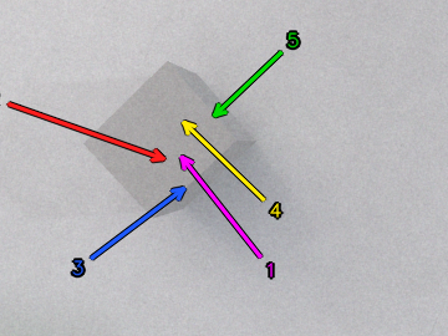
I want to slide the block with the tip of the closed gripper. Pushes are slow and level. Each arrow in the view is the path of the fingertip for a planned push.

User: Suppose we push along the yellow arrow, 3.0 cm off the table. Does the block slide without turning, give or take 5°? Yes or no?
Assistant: No
